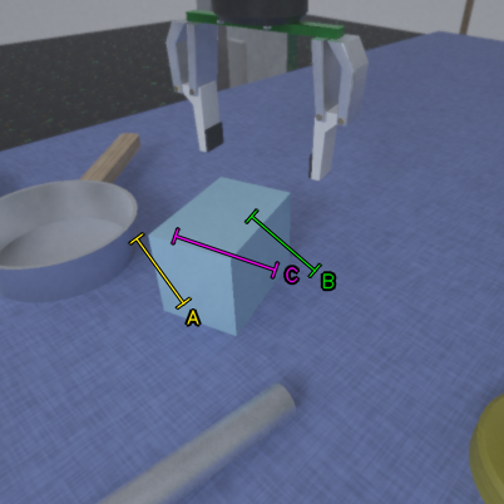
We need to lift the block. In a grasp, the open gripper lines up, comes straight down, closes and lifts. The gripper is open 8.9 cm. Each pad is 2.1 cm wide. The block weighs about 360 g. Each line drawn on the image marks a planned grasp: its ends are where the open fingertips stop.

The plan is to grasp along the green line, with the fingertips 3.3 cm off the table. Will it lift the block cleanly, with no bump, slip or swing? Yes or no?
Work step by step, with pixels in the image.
Open fingertips: (251, 216) and (314, 270)
Way in: a finger hits the block at (238, 182).
Answer: No
